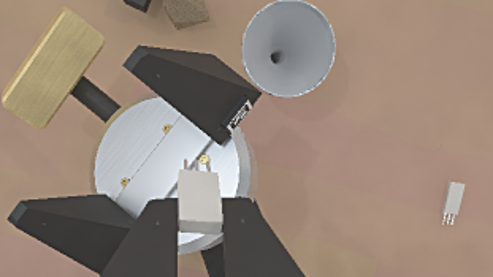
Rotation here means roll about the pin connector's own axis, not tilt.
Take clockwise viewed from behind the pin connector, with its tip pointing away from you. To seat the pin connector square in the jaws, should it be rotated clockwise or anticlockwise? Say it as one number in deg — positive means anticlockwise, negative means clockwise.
+8.2

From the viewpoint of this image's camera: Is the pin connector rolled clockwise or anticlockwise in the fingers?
clockwise

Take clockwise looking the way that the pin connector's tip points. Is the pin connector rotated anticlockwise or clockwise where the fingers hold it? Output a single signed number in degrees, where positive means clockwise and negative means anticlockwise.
+8.2
